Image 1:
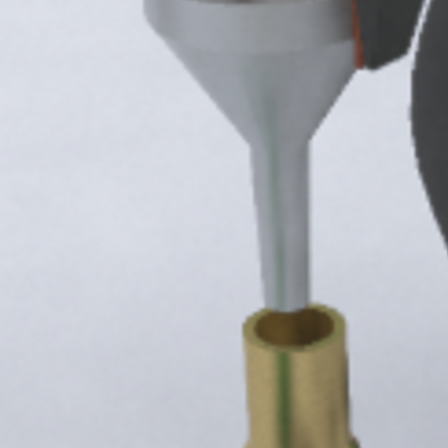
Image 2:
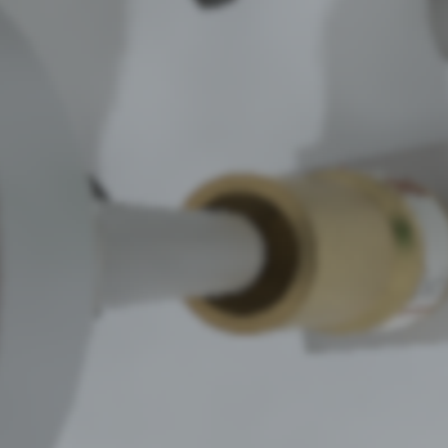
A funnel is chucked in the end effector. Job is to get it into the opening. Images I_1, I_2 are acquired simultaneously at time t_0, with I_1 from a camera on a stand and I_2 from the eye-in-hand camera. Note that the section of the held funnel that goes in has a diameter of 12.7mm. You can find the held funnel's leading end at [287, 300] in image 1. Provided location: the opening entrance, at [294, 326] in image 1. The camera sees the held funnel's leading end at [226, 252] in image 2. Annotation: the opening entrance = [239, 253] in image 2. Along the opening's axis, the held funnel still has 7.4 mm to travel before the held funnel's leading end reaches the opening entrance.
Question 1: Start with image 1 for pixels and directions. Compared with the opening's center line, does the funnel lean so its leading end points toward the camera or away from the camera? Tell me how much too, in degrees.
0.0 degrees
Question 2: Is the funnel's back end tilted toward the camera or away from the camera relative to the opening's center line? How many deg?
0.0 degrees
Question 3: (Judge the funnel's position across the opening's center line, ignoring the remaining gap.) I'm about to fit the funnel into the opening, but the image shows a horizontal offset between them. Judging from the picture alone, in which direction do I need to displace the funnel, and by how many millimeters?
Right, 1.2 mm.
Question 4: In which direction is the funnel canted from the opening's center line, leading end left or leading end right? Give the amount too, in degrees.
0.0 degrees
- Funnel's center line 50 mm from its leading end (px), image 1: [276, 85]
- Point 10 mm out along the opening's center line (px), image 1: [292, 285]
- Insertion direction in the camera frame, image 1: [0.03, 0.91, 0.40]
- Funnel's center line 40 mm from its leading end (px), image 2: [42, 255]
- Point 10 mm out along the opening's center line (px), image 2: [203, 254]
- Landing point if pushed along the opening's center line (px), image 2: [252, 251]
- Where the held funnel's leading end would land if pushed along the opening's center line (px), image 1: [288, 330]
